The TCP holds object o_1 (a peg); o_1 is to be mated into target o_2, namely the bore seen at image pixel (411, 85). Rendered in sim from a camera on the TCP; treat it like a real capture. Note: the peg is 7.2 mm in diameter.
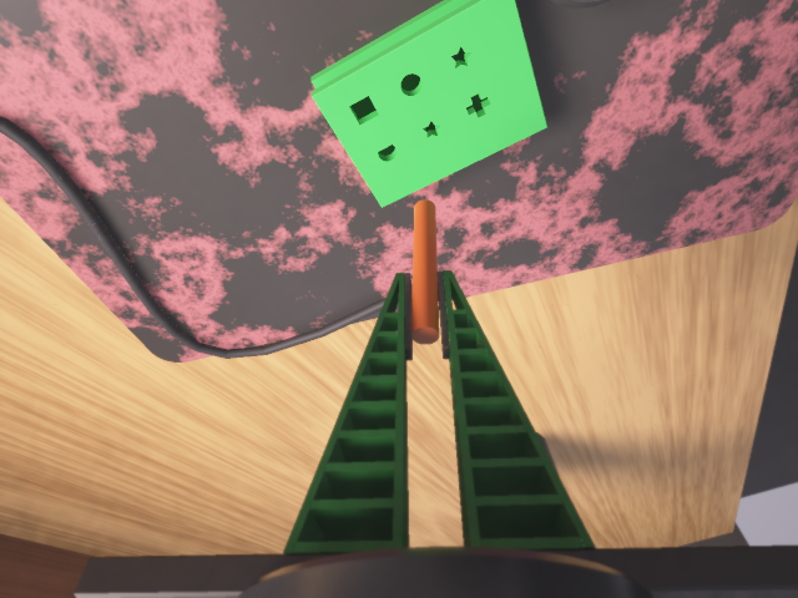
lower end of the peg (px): (424,208)
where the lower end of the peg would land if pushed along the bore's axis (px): (403,137)
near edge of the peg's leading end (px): (421,200)
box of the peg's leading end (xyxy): [414, 199, 435, 217]
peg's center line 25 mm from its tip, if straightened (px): (439,257)
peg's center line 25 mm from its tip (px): (425,258)
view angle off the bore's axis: 24 degrees
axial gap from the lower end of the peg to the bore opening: 49.7 mm

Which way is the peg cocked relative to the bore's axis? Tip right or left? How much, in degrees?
10 degrees right

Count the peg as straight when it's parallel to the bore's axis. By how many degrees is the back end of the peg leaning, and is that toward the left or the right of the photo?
10°, toward the left.
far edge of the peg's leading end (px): (427,217)

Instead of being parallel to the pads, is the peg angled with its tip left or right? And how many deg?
2 degrees right

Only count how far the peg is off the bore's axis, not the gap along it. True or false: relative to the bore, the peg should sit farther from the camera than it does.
False

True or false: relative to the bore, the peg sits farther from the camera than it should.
True
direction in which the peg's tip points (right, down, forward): [0.04, -0.73, 0.68]
